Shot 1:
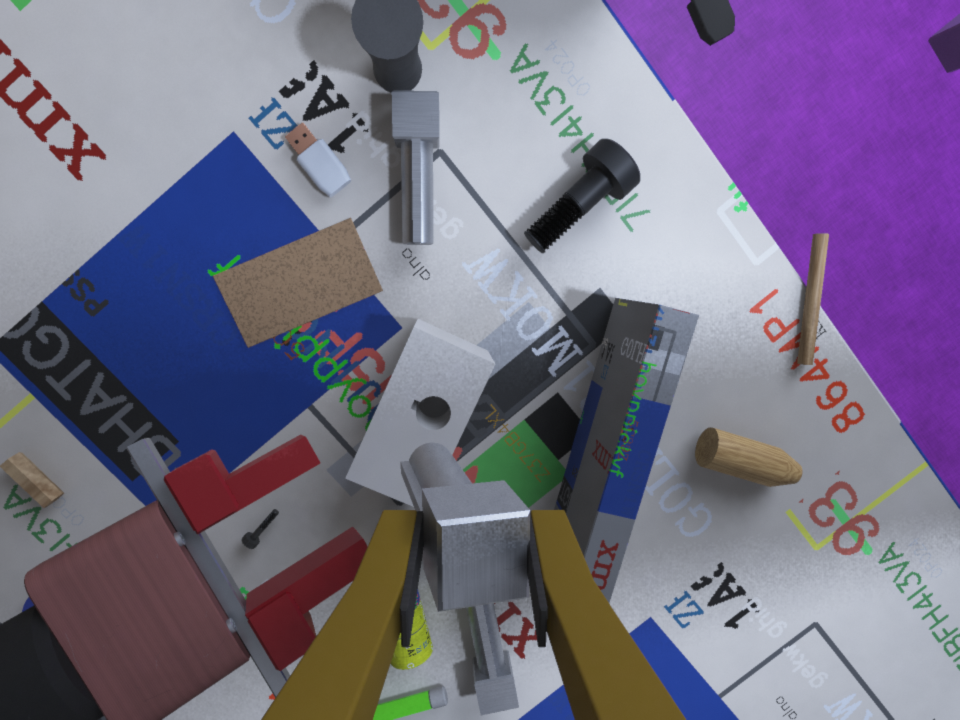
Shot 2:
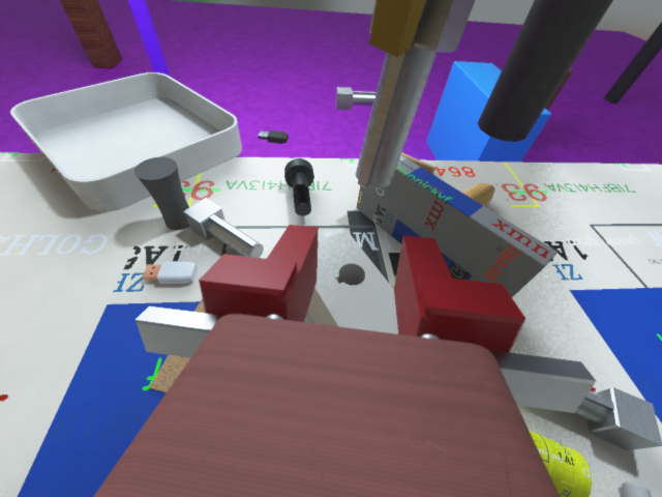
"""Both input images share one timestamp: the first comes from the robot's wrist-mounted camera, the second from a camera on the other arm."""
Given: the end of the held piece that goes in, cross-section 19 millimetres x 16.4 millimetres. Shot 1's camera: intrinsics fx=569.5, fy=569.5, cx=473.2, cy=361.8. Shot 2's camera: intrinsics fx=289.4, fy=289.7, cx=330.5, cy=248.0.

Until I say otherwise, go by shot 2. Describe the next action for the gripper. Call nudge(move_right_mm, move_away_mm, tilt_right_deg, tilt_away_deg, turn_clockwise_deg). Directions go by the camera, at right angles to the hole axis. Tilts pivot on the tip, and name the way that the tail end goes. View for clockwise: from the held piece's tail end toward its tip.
nudge(0.0, 0.1, -4, -11, 25)
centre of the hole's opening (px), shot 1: (433, 413)
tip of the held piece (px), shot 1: (430, 463)
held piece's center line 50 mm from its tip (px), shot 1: (462, 522)
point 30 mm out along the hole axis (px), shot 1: (432, 430)
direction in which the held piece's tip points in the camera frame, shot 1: [-0.25, -0.15, 0.96]
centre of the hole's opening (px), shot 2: (352, 274)
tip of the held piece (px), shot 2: (372, 179)
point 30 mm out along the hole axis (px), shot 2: (358, 243)
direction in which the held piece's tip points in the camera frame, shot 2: [-0.18, 0.75, 0.64]
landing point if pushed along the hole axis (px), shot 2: (352, 274)
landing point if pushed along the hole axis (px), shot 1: (433, 413)
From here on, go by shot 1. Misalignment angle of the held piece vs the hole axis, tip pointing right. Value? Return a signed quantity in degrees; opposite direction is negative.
-11.4
